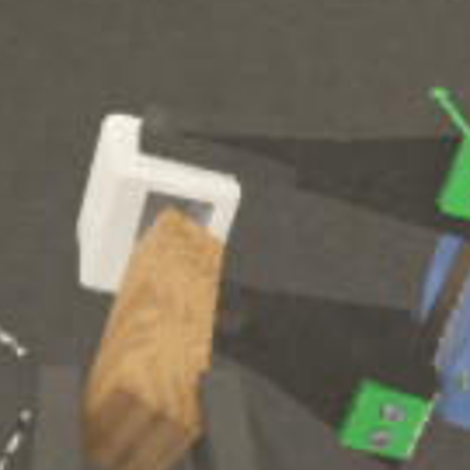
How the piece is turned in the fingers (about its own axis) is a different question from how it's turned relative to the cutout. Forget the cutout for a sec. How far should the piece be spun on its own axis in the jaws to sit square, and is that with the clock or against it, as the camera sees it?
30 degrees against the clock
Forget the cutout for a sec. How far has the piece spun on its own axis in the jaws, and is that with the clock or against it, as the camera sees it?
30 degrees with the clock
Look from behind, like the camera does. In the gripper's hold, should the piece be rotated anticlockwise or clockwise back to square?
It should be rotated anticlockwise by 30 degrees.
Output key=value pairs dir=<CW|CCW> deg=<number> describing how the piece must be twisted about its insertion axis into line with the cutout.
dir=CCW deg=19
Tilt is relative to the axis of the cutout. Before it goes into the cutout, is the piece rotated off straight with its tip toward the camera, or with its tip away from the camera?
It's rotated with its tip away from the camera.
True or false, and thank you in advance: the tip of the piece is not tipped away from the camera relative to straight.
False
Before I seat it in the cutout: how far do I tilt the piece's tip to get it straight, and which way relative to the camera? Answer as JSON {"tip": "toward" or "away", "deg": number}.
{"tip": "toward", "deg": 5}
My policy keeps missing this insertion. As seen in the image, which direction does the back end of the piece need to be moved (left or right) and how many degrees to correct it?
Right, 10 degrees
